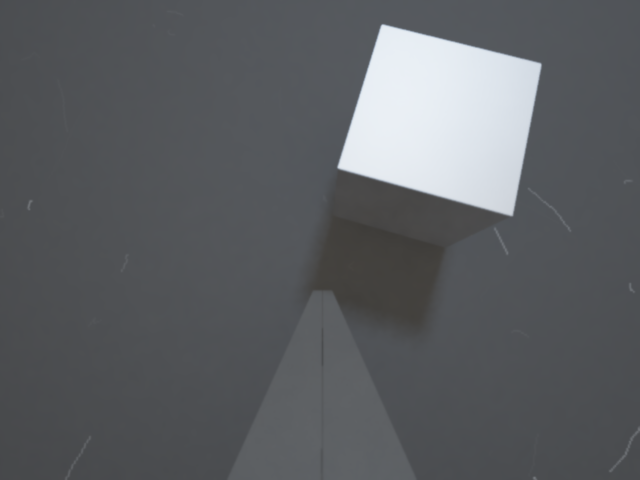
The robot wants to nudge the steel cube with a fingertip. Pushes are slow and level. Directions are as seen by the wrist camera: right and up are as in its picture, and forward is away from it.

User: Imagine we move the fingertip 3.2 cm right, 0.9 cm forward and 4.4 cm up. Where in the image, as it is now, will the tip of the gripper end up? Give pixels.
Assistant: [390, 197]

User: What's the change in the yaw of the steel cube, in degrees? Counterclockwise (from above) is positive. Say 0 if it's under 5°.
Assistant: 0

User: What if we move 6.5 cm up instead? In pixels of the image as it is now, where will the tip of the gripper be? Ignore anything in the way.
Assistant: [322, 147]

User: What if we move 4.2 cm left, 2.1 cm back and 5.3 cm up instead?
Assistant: [213, 165]

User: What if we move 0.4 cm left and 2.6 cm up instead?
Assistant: [313, 236]

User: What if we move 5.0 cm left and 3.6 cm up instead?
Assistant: [211, 213]

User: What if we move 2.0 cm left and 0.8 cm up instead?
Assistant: [278, 276]
